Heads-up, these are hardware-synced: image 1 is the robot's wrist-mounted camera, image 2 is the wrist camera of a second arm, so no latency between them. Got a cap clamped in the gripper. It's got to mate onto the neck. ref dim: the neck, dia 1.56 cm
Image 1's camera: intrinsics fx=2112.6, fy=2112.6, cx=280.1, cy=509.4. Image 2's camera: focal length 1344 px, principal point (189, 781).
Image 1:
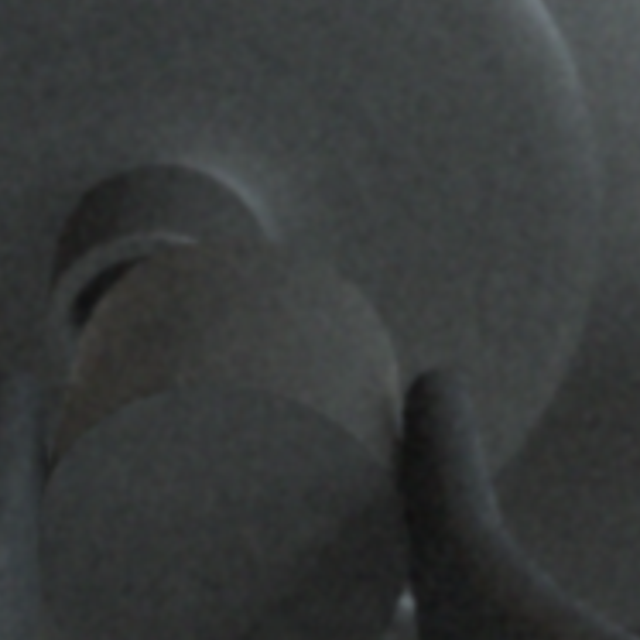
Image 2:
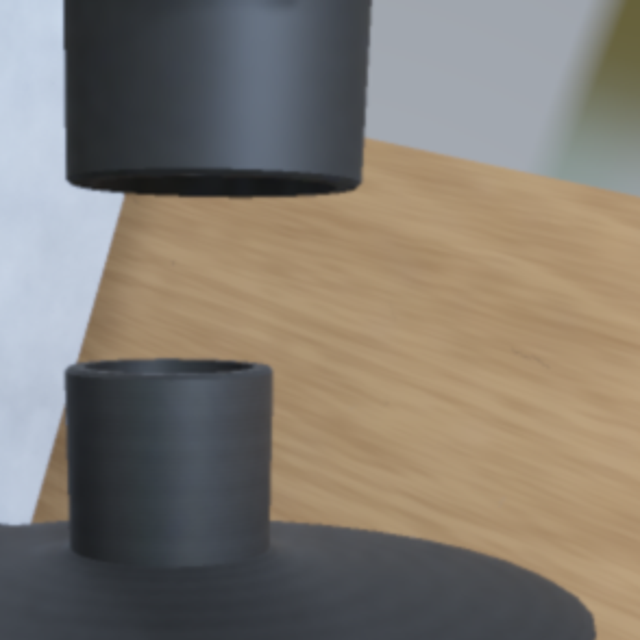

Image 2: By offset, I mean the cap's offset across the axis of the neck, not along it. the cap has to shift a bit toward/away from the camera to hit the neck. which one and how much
away, 5.1 mm

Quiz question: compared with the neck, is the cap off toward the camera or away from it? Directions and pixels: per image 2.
Toward it

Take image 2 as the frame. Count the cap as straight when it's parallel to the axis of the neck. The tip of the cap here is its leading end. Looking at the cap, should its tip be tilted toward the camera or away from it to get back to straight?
away

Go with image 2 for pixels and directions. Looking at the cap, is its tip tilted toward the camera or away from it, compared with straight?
toward

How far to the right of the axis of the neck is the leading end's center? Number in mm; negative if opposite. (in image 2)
3.1
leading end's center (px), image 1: (236, 386)
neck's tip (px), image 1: (157, 343)
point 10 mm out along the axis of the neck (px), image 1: (151, 410)
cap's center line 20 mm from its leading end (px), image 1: (222, 546)
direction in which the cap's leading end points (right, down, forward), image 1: [0.02, -0.48, 0.88]
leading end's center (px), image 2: (213, 187)
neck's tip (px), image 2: (169, 366)
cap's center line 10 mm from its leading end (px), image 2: (216, 20)
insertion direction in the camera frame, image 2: [0.00, 0.93, 0.37]
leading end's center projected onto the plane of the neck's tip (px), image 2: (211, 372)
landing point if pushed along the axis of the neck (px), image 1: (236, 307)
